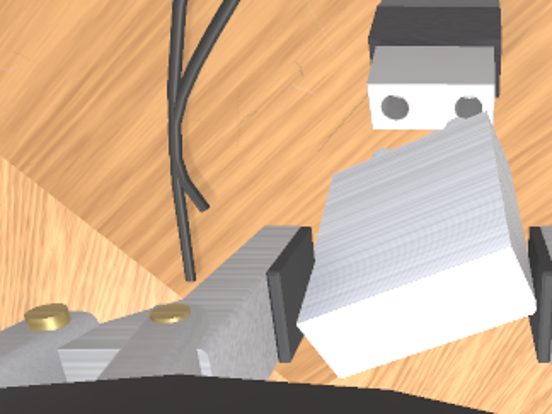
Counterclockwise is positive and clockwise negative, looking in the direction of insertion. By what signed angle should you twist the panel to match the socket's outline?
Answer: -22°
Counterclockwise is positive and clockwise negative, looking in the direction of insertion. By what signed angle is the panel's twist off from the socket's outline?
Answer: +22°
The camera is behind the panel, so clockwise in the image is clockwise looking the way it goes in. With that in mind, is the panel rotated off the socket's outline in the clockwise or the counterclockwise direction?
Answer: It's rotated off in the counterclockwise direction.
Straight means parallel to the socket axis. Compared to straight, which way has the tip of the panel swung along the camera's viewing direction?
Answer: Away from the camera
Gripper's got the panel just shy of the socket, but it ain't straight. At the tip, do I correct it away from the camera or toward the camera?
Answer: Toward
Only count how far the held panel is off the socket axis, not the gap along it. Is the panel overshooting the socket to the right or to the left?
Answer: left
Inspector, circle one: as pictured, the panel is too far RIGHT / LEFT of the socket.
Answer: Left
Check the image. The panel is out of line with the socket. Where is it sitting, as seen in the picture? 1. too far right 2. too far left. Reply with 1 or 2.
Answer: 2
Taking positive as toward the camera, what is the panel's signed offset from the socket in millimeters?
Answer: +1.3 mm
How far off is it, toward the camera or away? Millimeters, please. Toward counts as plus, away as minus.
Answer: +1.3 mm
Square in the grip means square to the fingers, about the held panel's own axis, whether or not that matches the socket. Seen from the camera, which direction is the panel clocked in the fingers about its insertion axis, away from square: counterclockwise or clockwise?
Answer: counterclockwise
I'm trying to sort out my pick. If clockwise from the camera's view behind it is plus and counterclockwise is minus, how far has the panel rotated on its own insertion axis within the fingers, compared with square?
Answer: -23°
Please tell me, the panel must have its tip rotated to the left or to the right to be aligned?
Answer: To the right.
